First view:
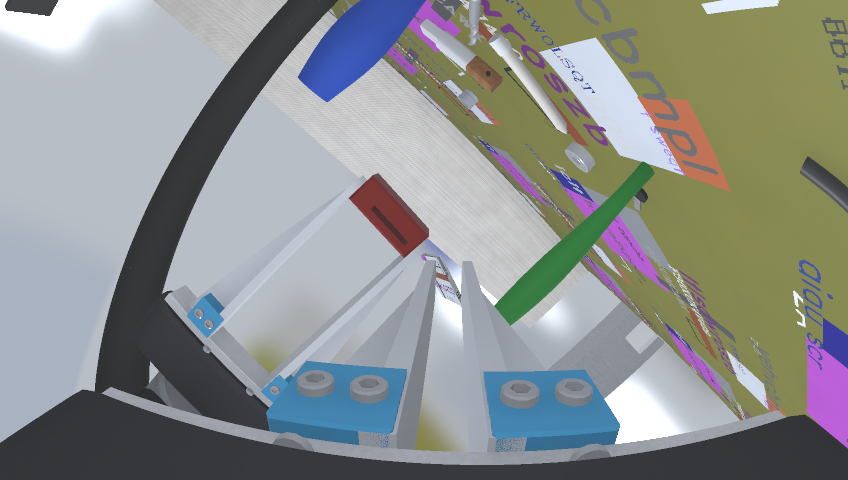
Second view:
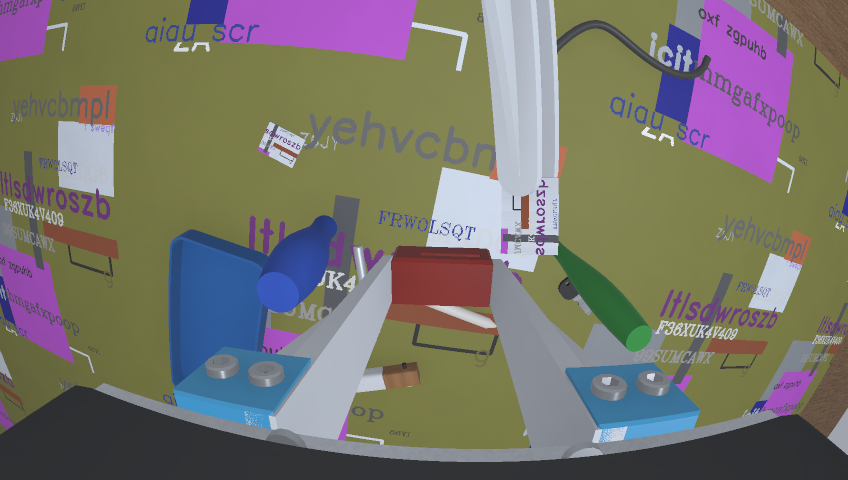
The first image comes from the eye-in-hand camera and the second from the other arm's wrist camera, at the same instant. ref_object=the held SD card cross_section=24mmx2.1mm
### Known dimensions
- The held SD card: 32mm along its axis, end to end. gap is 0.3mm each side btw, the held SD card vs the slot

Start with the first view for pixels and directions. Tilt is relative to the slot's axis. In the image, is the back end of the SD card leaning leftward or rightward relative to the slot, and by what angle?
Rightward, 14°
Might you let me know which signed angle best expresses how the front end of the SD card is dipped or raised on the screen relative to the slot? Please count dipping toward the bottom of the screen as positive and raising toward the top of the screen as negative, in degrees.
+13°
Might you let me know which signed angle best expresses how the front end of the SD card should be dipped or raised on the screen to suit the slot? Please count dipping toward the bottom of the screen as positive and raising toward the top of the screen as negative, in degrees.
-13°
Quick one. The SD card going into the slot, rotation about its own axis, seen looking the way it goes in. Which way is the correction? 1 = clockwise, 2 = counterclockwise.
2
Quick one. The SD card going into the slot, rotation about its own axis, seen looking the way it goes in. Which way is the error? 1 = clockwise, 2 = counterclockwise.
1
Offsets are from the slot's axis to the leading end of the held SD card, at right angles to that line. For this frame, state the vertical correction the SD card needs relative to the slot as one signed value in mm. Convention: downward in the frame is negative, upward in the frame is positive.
+24.8 mm
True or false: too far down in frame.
True
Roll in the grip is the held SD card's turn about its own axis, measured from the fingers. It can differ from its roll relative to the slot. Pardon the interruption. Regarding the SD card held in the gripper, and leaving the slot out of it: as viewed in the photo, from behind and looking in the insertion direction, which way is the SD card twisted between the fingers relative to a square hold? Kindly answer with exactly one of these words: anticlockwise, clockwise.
anticlockwise
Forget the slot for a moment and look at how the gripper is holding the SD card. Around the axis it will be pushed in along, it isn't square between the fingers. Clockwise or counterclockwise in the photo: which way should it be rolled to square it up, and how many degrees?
clockwise, 29 degrees
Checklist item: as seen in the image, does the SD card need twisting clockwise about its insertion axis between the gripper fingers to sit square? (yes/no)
Yes
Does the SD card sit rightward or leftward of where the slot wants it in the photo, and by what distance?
Rightward, 21.5 mm
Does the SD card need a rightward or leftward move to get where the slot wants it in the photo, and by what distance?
Leftward, 21.5 mm
